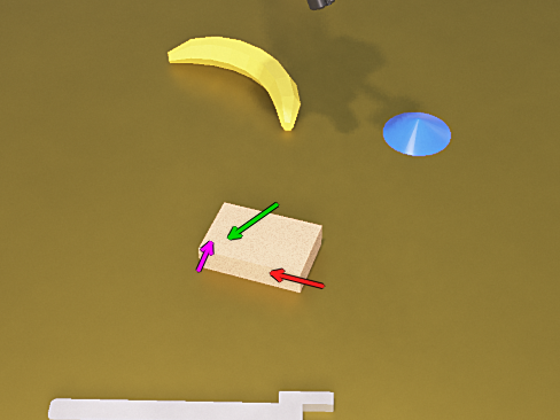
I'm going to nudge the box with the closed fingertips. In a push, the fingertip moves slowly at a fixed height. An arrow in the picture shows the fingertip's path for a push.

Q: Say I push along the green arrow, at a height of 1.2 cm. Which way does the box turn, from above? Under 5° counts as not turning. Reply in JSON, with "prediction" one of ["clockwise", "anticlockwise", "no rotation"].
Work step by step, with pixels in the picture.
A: The push goes from (276, 204) to (230, 237).
In the picture, it goes mostly left.
The center of mass is at (261, 246).
The push's line passes above the center of mass.
Pushing left, above the center of mass, turns it counterclockwise.
Answer: {"prediction": "anticlockwise"}
